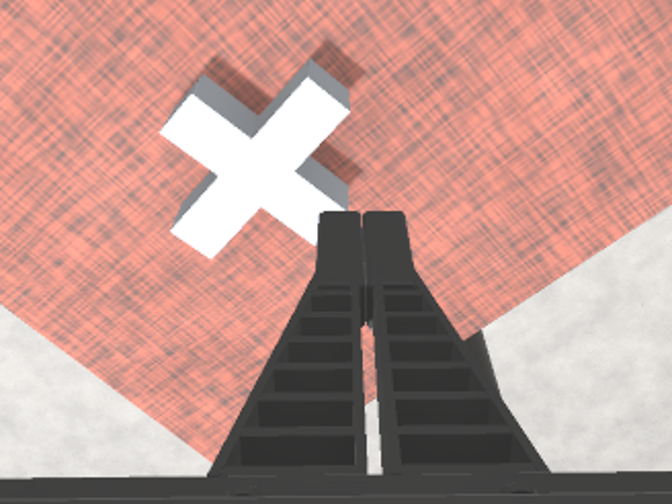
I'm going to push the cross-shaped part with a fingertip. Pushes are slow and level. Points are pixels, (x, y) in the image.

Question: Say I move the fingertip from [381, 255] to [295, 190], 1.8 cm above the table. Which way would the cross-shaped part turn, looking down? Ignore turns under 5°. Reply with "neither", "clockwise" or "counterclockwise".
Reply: neither
